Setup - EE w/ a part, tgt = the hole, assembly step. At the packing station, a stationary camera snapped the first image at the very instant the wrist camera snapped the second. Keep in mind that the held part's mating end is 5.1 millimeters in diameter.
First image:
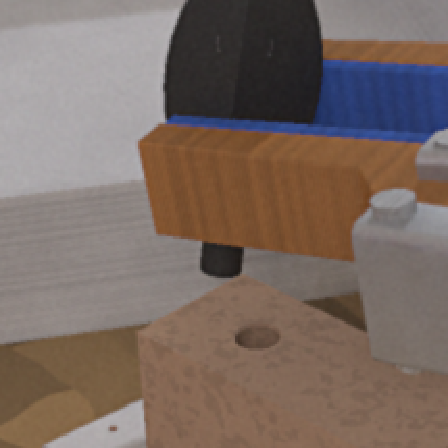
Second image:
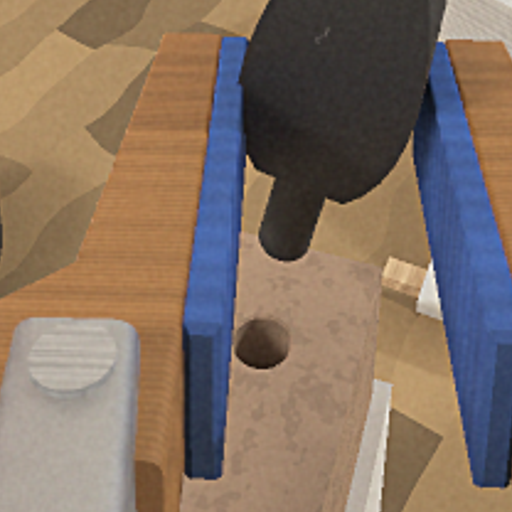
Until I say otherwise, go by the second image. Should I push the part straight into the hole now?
Not yet. Tilt the part's upper end 11 deg left and 4 deg away from the camera, pivoting on its tip. Move the part 2 mm left and 6 mm towards the camera. Then push it straight in.

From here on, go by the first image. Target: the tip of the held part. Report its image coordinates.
[220, 270]

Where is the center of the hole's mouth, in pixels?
[257, 336]

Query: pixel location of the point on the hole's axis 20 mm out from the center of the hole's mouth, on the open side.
[250, 193]

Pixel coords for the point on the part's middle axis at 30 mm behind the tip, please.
[248, 37]

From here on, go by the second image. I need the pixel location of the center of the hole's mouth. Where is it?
[261, 341]

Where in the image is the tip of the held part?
[283, 239]

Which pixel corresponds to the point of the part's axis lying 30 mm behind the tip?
[357, 8]

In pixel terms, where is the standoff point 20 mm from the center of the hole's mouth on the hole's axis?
[263, 185]

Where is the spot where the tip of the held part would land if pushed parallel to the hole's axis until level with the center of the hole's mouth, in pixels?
[282, 289]

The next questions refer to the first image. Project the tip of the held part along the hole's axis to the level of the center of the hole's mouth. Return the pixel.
[223, 317]

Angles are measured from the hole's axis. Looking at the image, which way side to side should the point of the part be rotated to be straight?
Right
